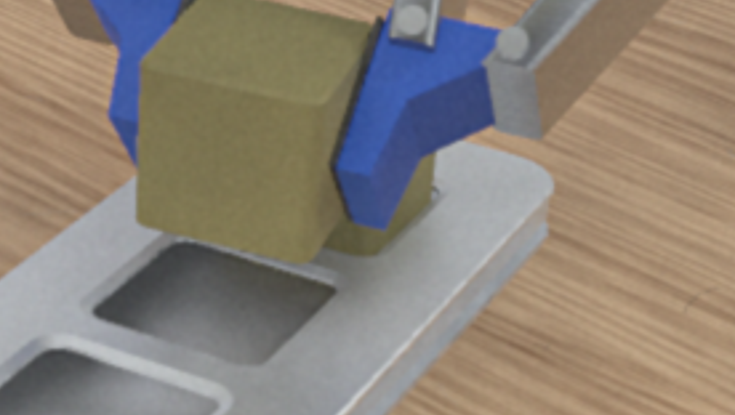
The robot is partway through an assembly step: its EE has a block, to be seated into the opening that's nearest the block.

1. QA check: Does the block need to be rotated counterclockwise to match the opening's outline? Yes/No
No
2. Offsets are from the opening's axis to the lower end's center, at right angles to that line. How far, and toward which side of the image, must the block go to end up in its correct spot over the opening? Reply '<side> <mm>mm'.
left 4.4mm
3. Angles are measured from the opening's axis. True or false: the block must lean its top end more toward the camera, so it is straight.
False
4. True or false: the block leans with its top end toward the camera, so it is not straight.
True
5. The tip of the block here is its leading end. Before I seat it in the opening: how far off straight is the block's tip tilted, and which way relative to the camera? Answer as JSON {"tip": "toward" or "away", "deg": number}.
{"tip": "away", "deg": 2}
